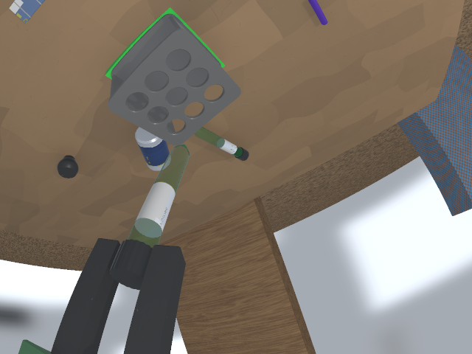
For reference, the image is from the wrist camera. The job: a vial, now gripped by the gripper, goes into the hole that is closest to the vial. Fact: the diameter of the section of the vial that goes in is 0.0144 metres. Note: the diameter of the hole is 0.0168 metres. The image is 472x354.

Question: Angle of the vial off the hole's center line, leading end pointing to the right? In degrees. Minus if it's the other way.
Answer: 21
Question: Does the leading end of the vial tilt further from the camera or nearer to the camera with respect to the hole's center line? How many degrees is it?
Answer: 24° further
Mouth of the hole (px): [176, 127]
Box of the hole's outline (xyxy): [166, 119, 185, 134]
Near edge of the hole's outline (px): [173, 120]
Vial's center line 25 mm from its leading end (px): [176, 163]
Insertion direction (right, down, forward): [-0.38, -0.78, 0.49]
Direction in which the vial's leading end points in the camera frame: [0.02, -0.59, 0.81]
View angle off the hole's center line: 42°
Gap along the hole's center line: 23.8 mm
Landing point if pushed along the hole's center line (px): [177, 126]
